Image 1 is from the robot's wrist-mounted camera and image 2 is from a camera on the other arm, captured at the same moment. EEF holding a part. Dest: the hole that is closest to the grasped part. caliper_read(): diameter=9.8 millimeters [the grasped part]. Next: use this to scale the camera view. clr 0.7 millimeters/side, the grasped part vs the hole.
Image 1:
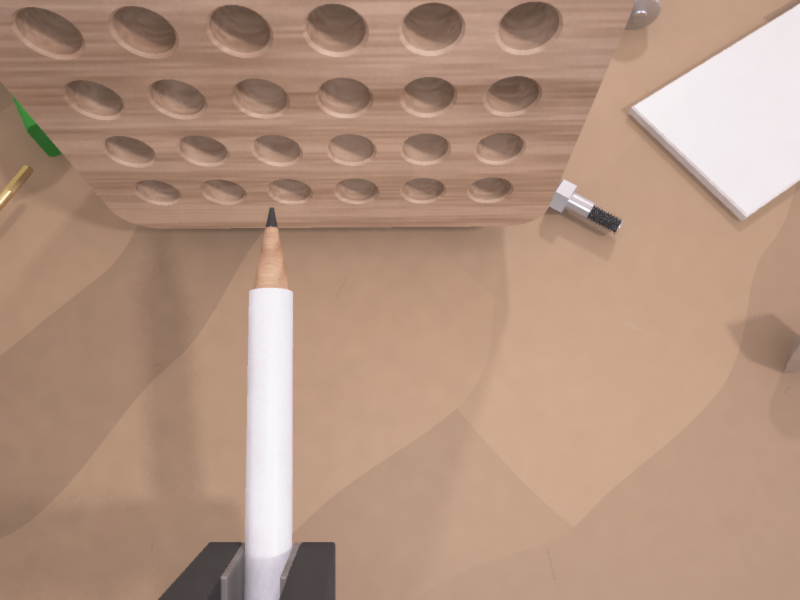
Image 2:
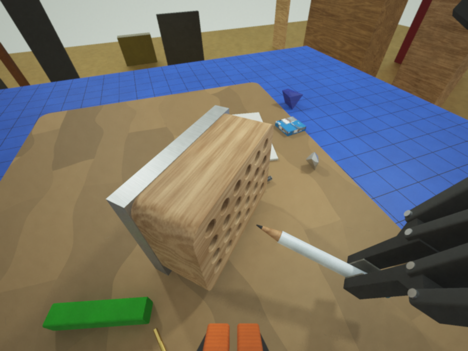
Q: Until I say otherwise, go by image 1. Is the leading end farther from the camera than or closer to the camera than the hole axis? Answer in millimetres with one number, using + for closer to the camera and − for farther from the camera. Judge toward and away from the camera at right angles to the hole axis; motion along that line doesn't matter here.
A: 0
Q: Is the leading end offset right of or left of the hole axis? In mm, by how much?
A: 0 mm
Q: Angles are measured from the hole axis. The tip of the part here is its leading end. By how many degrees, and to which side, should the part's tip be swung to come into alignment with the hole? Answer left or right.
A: 4 degrees, right
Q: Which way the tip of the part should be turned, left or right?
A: It should be turned to the right.
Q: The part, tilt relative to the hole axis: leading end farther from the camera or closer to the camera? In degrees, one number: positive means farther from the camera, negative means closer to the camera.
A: -11
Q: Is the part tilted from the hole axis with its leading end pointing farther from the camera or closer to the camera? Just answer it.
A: Closer
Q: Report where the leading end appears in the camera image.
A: [271, 208]
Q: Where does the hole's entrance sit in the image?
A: [277, 151]
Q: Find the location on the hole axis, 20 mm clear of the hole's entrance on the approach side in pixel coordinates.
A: [270, 223]
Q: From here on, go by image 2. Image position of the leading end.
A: [256, 224]
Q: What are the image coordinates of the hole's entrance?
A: [238, 217]
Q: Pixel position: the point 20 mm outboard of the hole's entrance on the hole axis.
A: [261, 226]
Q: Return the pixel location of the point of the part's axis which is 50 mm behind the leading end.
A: [316, 254]
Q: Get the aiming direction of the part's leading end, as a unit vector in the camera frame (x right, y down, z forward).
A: [-0.89, -0.42, 0.16]
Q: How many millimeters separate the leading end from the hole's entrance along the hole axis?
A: 16 mm
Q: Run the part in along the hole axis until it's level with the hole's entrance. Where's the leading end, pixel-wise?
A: [238, 217]
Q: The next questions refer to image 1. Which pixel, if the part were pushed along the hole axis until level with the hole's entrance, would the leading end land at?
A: [276, 151]
